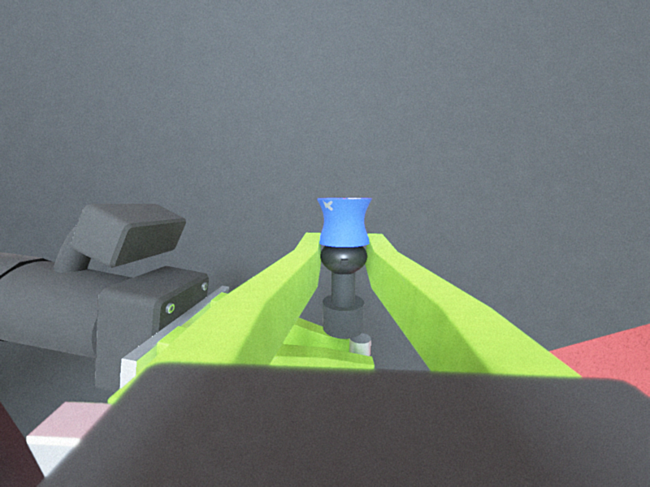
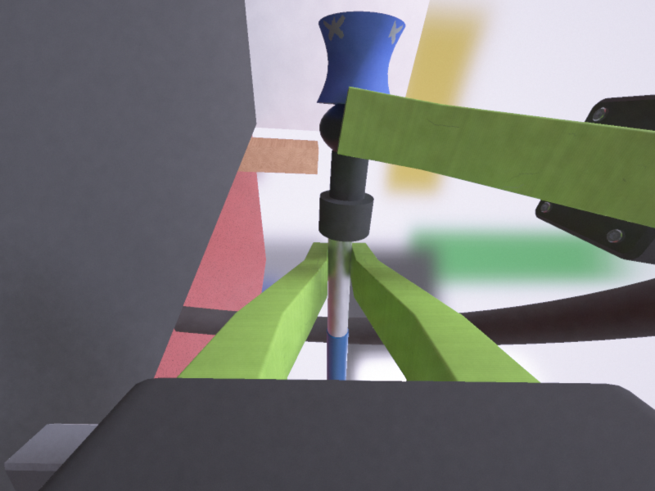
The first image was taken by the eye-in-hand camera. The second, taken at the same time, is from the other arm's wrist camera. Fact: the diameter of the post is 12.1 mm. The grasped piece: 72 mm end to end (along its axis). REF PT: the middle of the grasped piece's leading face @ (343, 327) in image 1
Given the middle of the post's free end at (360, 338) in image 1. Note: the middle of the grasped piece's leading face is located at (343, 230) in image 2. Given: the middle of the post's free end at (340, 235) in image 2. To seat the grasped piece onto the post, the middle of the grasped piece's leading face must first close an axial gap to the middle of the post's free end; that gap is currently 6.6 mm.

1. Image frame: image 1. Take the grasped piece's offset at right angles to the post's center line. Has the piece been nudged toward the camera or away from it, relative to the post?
Toward it
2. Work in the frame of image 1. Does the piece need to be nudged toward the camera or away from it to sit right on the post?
Away from it
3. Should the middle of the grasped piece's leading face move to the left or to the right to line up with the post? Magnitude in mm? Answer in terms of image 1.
9.8 mm right
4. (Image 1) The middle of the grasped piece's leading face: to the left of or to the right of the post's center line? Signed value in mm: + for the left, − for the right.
+9.8
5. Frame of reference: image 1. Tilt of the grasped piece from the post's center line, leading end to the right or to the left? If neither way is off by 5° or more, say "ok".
ok
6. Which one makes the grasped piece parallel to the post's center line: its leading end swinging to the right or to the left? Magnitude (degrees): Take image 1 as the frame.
1° left
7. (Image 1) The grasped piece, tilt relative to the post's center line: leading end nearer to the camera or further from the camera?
further
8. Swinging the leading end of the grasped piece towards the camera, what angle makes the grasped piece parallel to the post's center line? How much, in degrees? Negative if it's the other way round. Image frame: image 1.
+3
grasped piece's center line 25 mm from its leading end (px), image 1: (343, 285)
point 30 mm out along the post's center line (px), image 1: (362, 287)
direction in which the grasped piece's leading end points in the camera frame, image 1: [0.01, 0.98, 0.20]
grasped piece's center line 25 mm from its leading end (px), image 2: (348, 174)
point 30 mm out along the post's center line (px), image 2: (341, 173)
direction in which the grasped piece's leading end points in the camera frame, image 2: [-0.05, 0.88, 0.46]
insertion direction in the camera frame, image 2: [0.00, 0.89, 0.45]
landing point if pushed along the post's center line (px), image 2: (343, 243)
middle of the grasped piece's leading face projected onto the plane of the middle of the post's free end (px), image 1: (342, 338)
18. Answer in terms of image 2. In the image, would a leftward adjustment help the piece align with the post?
Yes
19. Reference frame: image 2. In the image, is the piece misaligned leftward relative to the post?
No
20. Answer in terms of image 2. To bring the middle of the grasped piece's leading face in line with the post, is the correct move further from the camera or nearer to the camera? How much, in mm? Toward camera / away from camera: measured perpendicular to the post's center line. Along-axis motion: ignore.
9.9 mm further
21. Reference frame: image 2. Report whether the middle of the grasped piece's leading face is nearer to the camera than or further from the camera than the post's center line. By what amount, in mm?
9.9 mm nearer
